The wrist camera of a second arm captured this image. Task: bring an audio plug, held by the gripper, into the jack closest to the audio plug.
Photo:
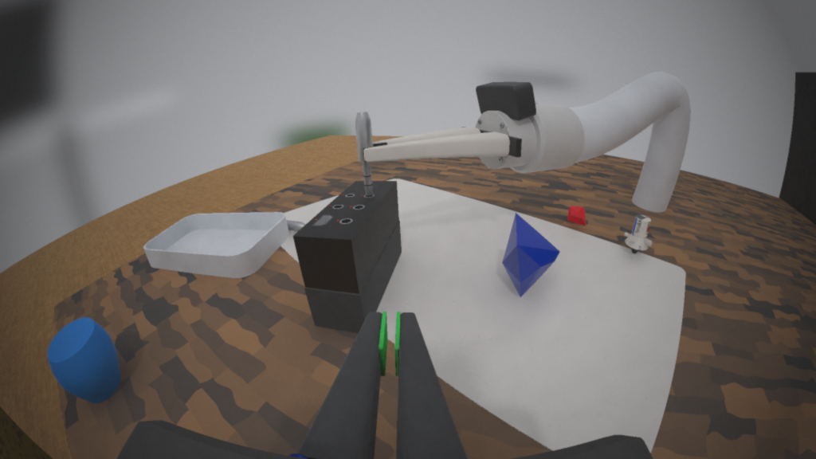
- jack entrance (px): [369, 195]
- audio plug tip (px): [369, 195]
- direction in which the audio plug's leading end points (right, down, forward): [0.04, 0.90, 0.43]
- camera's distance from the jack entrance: 25.4 cm
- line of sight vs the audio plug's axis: 71°

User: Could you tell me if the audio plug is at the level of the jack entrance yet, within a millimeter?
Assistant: yes
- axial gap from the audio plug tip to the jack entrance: 0 mm
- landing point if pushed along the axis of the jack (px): [369, 195]

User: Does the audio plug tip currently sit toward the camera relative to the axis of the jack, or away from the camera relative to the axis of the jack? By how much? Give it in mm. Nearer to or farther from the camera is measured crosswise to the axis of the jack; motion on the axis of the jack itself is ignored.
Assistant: Hard to tell from this view: probably between 2 mm toward and 9 mm away. A closer look or another angle would help.
